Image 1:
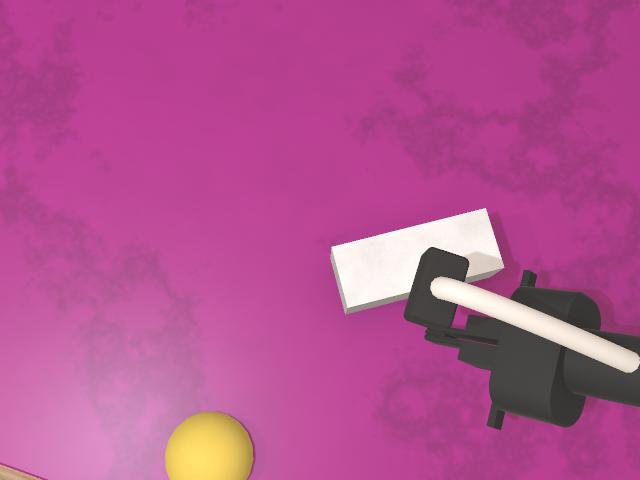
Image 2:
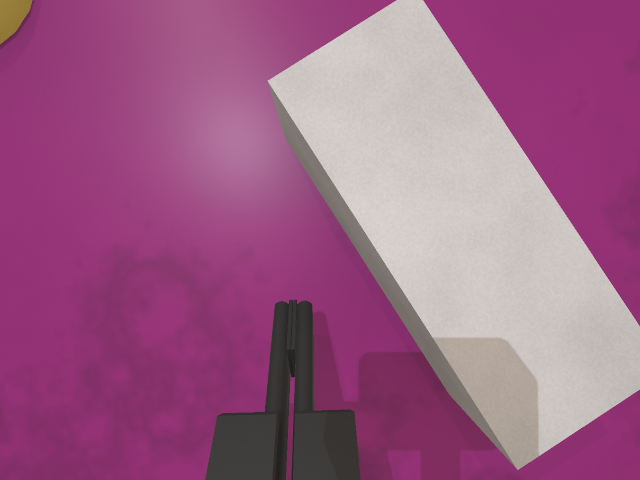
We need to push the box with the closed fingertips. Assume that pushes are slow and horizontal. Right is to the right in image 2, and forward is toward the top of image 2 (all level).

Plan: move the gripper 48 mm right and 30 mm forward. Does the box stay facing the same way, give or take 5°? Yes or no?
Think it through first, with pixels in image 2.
The push goes from (294, 315) to (422, 234).
In image 2, it goes mostly right.
The center of mass is at (435, 229). Projected to the push's height, it's at (426, 231).
The push's line passes through the center of mass.
Pushing right, through the center of mass, slides it with almost no turn.
Answer: Yes

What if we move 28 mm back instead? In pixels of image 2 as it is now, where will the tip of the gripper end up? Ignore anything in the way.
(294, 392)

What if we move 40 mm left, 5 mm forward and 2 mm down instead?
(190, 302)
